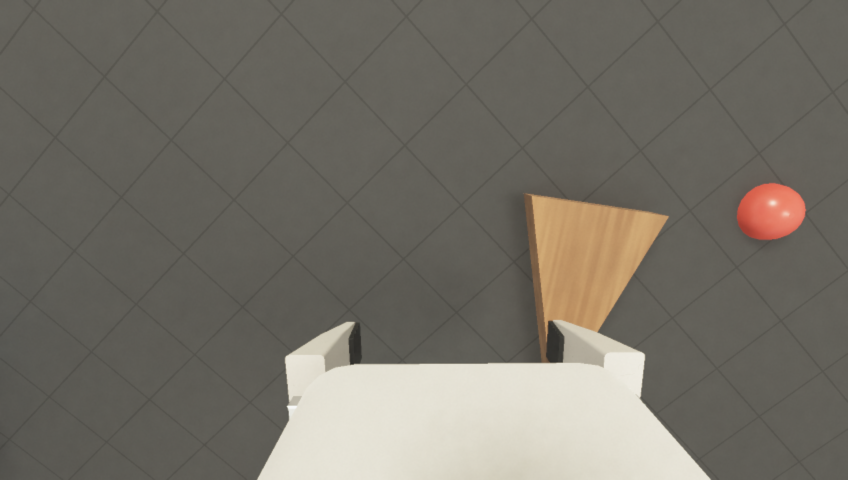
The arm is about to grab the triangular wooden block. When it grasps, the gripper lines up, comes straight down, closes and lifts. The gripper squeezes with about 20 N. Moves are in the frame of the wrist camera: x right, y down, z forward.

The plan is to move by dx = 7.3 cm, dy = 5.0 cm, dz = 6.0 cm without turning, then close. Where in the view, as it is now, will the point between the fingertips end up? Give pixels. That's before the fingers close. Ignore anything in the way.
(567, 396)

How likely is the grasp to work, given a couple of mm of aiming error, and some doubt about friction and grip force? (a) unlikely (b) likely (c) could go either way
b
